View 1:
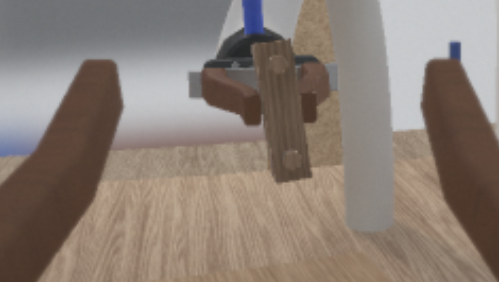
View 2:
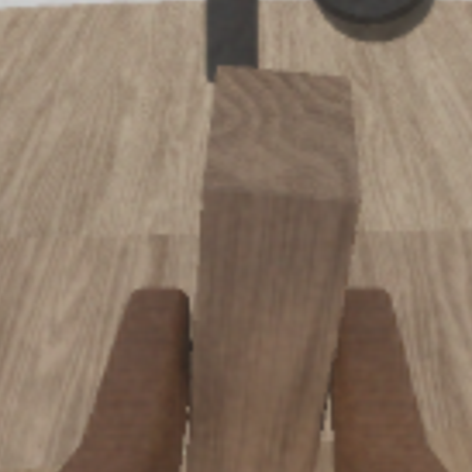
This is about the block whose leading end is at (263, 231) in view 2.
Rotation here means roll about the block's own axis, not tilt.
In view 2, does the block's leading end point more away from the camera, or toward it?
Away

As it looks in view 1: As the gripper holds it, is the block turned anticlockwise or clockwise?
Anticlockwise
